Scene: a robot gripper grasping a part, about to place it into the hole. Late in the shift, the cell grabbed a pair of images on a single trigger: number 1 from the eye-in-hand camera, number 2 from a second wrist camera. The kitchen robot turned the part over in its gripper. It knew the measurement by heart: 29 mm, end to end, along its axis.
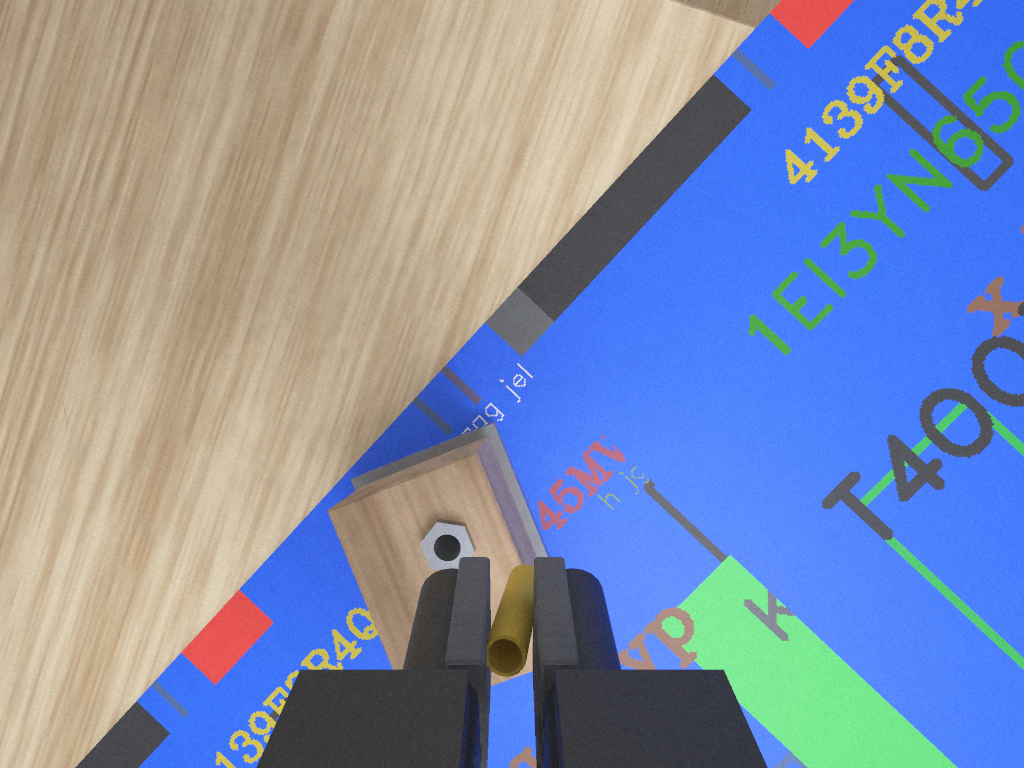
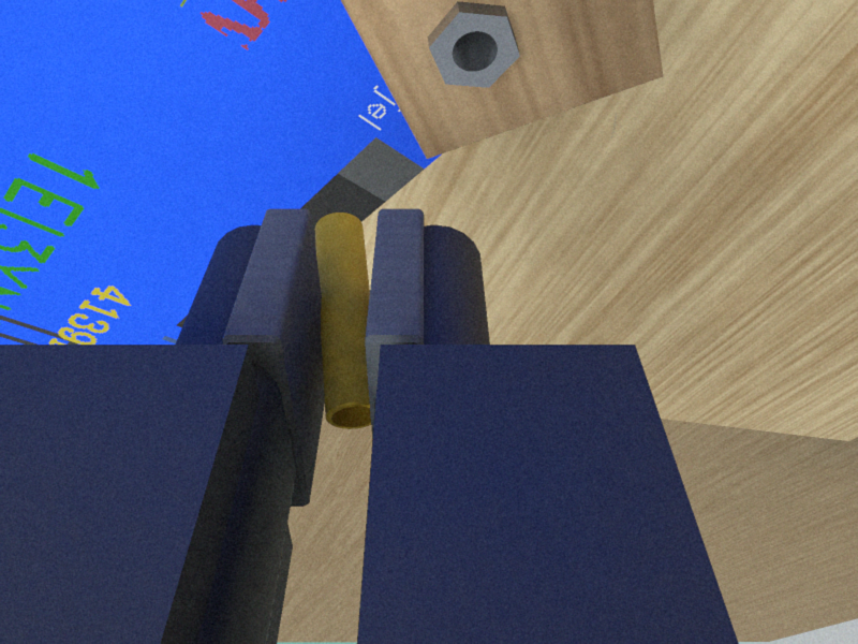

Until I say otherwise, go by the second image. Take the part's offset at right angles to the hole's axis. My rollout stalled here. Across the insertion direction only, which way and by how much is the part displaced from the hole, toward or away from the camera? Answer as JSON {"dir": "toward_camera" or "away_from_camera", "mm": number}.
{"dir": "away_from_camera", "mm": 4.0}

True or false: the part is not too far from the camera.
False

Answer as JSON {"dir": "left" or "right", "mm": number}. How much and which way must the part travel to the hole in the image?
{"dir": "right", "mm": 22.2}

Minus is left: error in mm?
-22.2 mm

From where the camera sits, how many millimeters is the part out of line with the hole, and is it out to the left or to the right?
22.2 mm, to the left

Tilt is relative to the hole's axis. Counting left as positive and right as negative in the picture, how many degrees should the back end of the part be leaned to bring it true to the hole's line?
4°
